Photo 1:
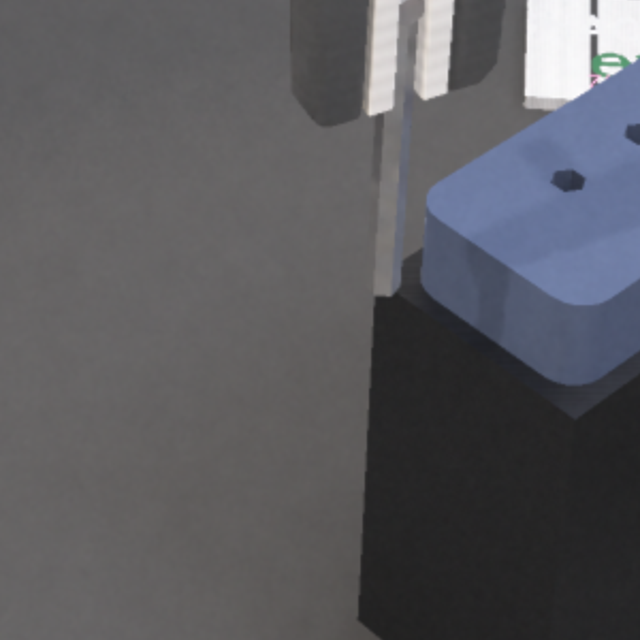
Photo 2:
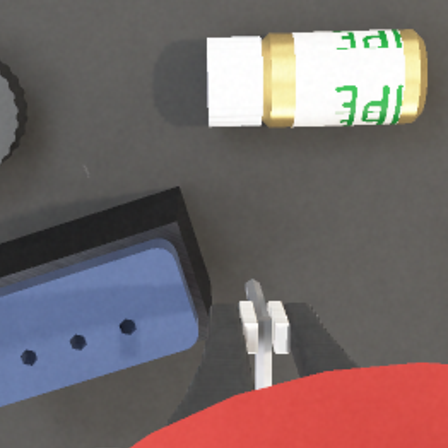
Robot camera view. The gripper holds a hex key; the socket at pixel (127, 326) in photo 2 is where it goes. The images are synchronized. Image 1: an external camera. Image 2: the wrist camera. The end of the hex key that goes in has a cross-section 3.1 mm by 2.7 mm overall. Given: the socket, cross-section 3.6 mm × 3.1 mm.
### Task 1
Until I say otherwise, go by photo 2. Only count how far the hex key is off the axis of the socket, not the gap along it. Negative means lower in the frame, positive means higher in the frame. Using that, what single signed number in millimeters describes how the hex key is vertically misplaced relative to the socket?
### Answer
+9.1 mm
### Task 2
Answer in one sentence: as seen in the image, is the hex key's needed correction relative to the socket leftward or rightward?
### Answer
Its needed correction is leftward.
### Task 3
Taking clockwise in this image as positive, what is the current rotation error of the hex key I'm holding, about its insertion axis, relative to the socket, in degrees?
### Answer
+17.3°
